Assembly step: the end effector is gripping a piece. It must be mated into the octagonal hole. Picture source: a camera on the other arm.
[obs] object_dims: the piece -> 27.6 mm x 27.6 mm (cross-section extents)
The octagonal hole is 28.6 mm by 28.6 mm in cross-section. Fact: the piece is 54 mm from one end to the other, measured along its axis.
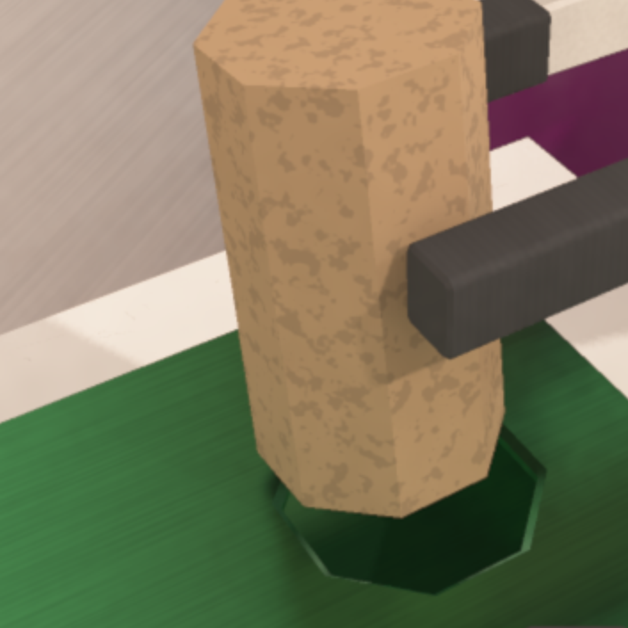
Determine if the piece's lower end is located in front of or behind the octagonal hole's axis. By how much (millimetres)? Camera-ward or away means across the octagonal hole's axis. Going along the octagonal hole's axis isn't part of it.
Behind, 5 mm
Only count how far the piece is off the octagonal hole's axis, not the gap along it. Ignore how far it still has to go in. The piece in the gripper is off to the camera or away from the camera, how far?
Away from the camera, 5 mm.
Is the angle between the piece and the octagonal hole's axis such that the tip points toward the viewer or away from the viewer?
Toward
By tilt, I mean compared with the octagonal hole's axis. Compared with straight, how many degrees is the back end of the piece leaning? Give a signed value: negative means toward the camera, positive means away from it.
+5°
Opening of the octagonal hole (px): (410, 486)
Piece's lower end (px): (381, 432)
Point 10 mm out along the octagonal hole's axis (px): (410, 426)
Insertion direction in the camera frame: [0.02, 0.80, 0.59]
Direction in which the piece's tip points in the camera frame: [0.09, 0.85, 0.52]
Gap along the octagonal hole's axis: 4 mm
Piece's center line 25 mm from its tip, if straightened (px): (378, 270)
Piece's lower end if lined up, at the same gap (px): (410, 463)
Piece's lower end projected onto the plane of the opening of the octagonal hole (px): (382, 455)
